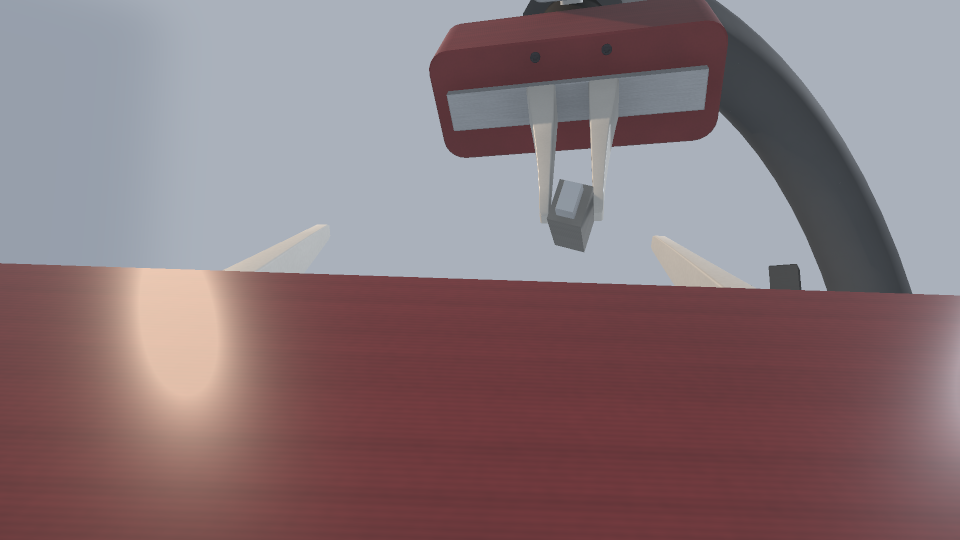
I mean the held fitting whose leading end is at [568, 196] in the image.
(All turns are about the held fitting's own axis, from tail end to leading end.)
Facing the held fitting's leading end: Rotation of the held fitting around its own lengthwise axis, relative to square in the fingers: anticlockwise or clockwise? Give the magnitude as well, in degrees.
18.0° clockwise
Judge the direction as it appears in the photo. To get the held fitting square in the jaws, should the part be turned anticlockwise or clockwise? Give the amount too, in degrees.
18.0° anticlockwise
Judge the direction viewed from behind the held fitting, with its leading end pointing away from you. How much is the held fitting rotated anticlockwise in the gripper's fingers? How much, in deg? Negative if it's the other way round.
18.0
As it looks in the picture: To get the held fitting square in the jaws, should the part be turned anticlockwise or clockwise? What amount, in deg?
18.0° anticlockwise
